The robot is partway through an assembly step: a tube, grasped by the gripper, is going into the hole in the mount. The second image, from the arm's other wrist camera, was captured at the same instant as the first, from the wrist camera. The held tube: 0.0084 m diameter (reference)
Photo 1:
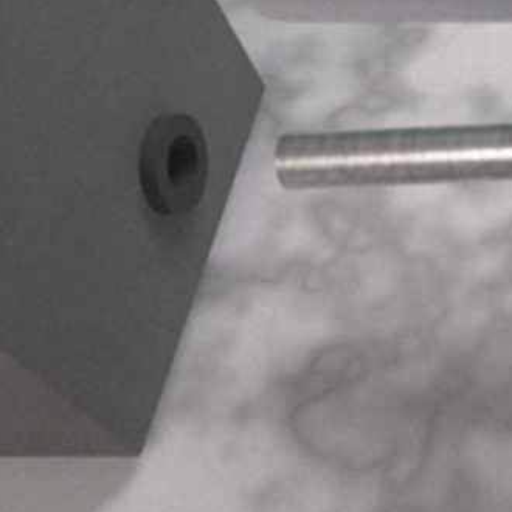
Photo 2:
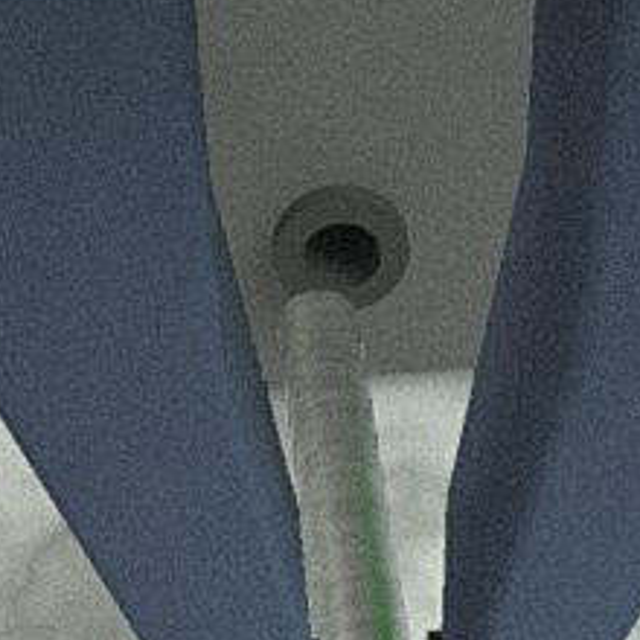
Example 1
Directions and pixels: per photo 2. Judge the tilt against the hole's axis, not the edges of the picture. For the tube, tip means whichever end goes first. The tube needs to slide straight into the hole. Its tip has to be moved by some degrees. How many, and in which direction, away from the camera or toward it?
3.9 degrees, toward the camera.
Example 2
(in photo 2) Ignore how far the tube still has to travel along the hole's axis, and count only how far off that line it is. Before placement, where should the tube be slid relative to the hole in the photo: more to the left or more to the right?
It should be slid more to the right.
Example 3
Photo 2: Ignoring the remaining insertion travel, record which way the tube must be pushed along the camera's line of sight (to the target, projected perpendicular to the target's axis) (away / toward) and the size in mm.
Away, 6.6 mm
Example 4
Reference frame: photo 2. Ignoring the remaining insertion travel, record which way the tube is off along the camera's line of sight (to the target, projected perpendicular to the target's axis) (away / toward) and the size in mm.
Toward, 6.6 mm
